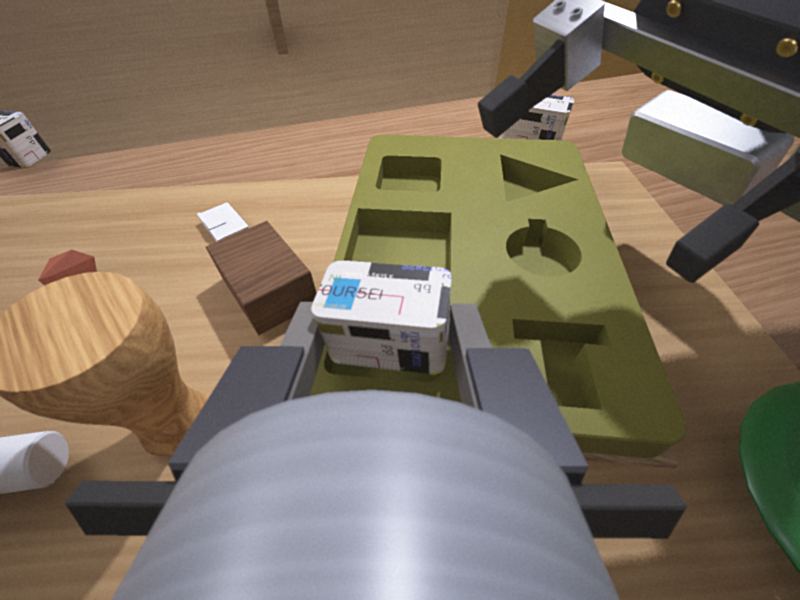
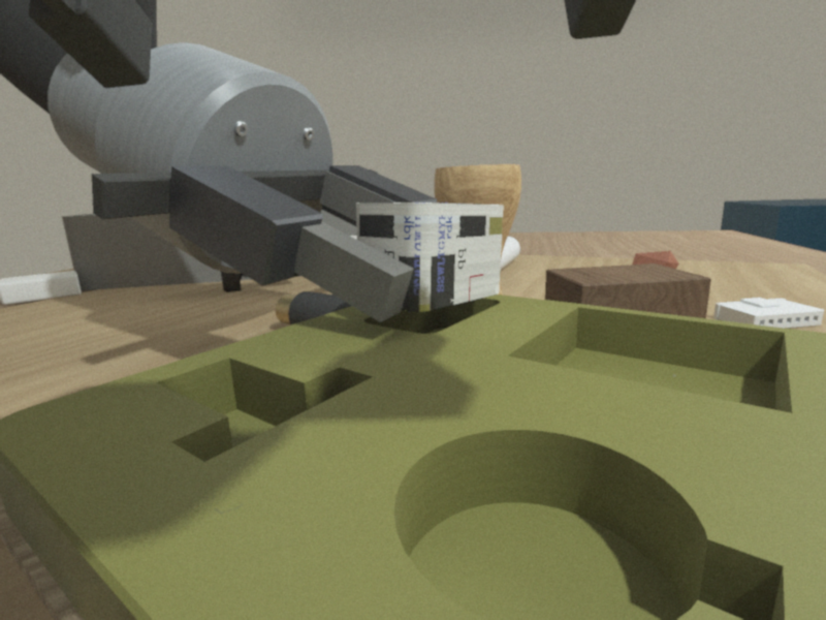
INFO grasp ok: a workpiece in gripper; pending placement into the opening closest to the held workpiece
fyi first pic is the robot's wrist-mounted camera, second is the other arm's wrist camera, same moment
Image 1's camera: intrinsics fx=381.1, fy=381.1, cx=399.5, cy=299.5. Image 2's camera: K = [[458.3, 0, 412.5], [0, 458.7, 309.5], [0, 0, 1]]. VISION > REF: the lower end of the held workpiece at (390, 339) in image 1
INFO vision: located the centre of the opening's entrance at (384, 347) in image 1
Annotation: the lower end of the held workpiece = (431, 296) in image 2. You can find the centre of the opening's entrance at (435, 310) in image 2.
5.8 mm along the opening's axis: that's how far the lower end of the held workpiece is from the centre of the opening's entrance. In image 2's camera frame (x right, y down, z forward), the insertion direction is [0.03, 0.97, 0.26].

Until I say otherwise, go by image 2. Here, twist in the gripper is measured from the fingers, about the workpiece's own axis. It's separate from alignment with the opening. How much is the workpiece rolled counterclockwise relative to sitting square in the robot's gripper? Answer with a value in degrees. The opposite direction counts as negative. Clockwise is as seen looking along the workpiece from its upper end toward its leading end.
-10
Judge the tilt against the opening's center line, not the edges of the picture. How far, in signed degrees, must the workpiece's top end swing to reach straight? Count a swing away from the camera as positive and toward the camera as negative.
-3°
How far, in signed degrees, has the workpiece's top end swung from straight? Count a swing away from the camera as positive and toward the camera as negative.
+3°
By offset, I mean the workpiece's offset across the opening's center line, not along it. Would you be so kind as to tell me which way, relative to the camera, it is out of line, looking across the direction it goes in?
Toward the camera
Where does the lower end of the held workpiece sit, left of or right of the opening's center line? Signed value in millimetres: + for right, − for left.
-1.3
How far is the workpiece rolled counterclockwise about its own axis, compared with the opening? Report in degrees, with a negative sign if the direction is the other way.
-5
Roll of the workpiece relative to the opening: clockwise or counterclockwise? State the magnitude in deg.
clockwise, 5°
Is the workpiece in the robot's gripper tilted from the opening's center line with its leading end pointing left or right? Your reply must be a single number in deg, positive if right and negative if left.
-2
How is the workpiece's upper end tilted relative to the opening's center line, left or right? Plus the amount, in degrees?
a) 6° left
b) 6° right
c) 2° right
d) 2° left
c
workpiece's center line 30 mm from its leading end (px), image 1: (382, 292)
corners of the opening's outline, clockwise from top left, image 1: (335, 316), (442, 324), (440, 383), (321, 373)
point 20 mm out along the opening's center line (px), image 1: (382, 320)
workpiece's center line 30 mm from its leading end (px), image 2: (433, 206)
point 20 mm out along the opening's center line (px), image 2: (434, 253)
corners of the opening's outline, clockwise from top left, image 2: (357, 321), (439, 292), (505, 300), (430, 335)
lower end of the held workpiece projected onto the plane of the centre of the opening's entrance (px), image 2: (432, 312)
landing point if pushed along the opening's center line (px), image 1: (391, 347)
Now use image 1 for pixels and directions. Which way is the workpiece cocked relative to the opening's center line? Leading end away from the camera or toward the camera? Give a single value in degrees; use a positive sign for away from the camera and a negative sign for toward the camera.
-1
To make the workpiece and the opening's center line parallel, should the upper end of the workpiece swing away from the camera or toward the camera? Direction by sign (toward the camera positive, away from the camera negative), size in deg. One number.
1
